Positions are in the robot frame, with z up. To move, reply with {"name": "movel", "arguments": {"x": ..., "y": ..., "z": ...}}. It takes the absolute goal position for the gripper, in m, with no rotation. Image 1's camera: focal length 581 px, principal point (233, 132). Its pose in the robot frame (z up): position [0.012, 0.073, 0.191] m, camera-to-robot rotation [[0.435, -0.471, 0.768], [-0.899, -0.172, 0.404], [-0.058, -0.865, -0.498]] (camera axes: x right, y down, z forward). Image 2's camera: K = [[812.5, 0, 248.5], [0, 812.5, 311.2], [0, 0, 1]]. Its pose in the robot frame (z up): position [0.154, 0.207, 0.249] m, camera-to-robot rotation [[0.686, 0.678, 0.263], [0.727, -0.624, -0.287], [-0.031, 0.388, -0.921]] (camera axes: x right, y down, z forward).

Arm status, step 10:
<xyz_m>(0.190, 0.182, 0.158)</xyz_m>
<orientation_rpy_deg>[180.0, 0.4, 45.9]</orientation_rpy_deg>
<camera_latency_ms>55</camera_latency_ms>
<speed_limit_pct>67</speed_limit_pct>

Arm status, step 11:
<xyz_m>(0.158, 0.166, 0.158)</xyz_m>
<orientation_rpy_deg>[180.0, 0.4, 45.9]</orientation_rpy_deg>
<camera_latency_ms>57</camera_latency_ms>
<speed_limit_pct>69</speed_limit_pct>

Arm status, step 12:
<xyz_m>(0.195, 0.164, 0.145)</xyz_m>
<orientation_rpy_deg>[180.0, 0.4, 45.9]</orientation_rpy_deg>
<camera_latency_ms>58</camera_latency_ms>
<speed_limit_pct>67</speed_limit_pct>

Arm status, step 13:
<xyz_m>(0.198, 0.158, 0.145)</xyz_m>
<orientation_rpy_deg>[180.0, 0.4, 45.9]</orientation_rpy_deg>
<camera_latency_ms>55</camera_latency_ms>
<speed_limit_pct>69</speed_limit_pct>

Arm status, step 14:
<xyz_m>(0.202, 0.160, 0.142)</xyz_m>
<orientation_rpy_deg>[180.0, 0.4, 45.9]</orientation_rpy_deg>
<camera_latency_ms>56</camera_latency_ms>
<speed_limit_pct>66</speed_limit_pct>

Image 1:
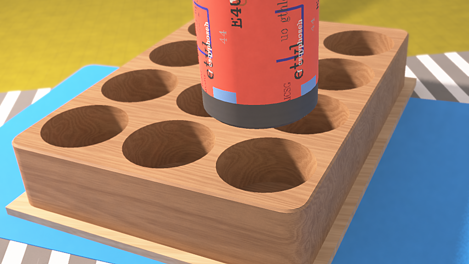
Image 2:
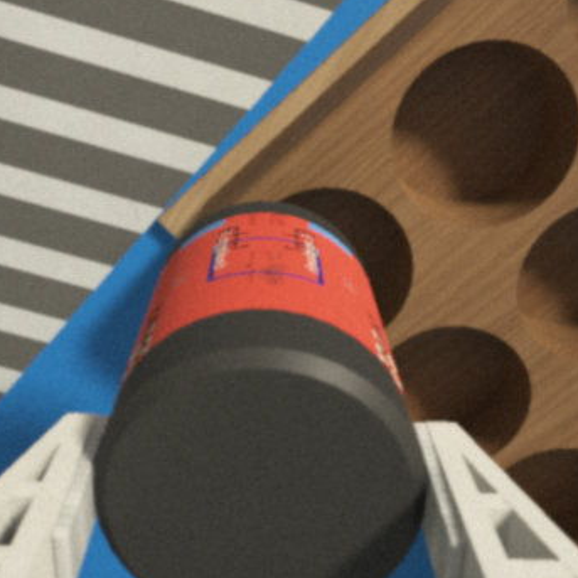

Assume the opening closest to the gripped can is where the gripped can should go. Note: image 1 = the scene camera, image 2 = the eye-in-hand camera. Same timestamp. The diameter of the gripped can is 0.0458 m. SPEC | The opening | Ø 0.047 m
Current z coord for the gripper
0.142

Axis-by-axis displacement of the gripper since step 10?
(0.012, -0.022, -0.016)
